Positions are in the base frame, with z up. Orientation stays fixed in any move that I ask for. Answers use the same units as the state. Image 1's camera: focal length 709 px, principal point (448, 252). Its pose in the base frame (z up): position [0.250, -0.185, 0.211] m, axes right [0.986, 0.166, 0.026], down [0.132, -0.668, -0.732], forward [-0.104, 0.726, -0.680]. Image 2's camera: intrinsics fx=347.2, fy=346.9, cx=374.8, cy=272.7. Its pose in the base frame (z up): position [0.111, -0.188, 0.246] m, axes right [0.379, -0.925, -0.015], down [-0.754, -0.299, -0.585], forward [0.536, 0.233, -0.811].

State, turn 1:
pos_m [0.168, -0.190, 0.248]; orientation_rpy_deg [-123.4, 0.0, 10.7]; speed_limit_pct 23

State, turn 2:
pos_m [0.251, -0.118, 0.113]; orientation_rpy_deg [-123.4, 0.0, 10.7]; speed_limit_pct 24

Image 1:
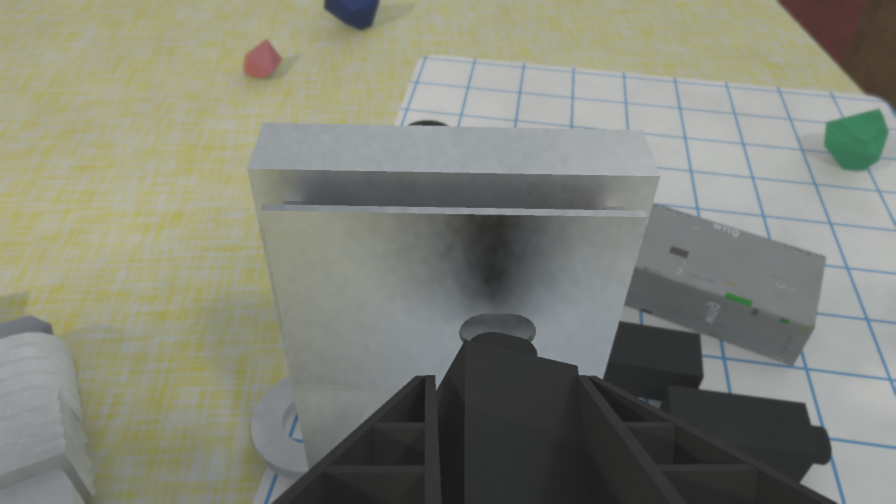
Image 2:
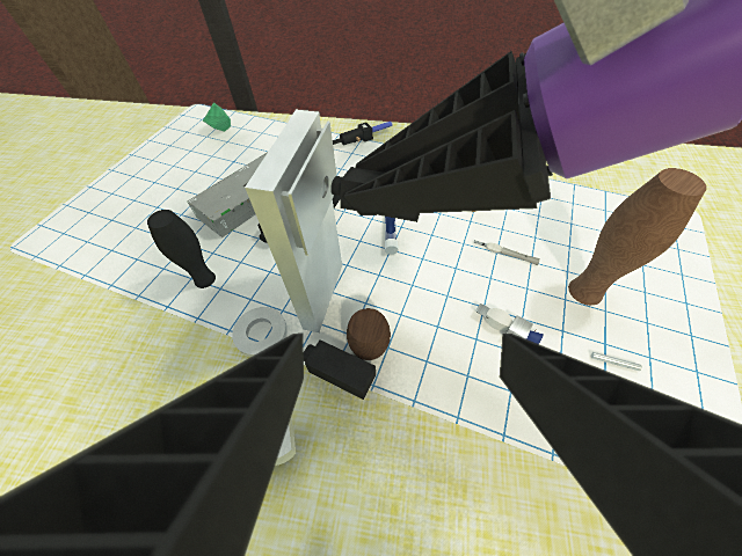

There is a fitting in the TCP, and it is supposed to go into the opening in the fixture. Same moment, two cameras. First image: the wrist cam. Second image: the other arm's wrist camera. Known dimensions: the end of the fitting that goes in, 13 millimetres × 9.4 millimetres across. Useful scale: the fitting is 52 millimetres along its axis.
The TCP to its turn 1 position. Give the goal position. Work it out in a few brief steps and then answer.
Now at [0.251, -0.118, 0.113]
Move by [-0.083, -0.072, 0.135]
x: 0.251 - 0.083 = 0.168
y: -0.118 - 0.072 = -0.190
z: 0.113 + 0.135 = 0.248
=> [0.168, -0.190, 0.248]
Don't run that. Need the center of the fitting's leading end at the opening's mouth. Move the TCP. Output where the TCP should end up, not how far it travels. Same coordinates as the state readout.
[0.250, -0.112, 0.111]
